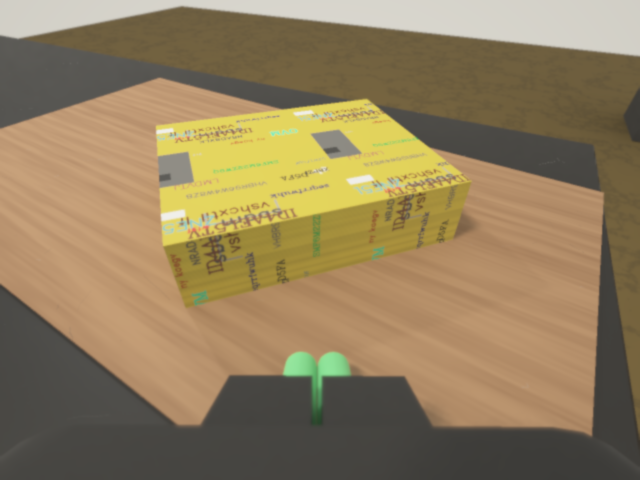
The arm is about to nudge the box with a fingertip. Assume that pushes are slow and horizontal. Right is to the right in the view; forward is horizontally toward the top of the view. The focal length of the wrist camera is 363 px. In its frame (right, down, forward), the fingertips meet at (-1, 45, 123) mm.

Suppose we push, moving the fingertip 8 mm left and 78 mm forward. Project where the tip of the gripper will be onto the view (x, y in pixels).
(302, 228)

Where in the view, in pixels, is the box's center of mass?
(297, 179)

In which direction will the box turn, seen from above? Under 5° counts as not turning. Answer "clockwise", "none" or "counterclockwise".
none
